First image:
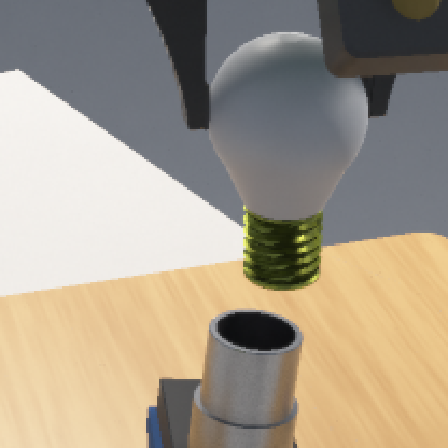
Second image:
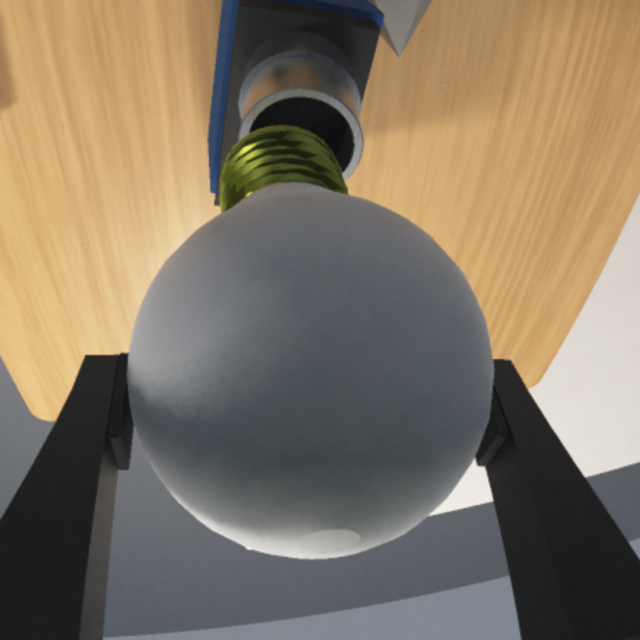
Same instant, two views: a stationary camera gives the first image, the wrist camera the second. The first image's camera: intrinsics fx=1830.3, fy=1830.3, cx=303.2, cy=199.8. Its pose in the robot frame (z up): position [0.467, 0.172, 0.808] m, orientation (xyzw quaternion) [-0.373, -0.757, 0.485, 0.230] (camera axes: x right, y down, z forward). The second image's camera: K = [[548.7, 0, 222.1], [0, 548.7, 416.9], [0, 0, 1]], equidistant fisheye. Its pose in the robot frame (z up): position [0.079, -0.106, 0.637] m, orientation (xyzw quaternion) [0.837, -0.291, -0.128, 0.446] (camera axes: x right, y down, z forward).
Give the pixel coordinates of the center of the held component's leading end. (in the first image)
(281, 273)

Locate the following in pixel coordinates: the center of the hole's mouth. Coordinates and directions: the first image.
(256, 330)

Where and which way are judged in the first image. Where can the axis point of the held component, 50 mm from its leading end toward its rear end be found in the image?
(286, 133)

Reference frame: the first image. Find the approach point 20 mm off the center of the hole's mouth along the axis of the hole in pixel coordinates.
(263, 277)

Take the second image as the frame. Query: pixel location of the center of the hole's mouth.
(301, 144)

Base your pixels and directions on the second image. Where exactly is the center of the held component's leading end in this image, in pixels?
(280, 175)

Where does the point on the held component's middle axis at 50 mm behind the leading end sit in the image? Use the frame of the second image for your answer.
(305, 340)

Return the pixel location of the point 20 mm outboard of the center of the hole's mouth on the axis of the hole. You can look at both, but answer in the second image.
(302, 182)

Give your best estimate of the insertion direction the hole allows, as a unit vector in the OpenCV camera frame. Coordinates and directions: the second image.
[0.10, -0.81, 0.58]

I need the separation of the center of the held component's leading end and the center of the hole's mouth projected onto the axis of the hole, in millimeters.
22.7 mm

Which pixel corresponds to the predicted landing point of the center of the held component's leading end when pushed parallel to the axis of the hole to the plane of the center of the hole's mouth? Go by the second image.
(281, 133)

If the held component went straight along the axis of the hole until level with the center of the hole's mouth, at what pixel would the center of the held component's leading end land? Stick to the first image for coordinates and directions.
(272, 335)

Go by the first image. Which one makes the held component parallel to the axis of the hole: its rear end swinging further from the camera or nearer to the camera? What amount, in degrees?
Further, 2 degrees

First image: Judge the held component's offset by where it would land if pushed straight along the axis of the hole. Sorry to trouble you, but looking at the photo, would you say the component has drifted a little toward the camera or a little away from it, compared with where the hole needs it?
toward

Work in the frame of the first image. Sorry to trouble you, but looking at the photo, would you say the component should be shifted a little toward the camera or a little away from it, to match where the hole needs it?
away

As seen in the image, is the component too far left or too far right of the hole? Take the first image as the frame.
Too far right

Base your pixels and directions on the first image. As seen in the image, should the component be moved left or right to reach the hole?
Left

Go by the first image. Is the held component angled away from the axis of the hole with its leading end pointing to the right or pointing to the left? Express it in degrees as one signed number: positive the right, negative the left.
5

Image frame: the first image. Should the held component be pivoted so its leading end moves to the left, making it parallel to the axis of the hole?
Yes
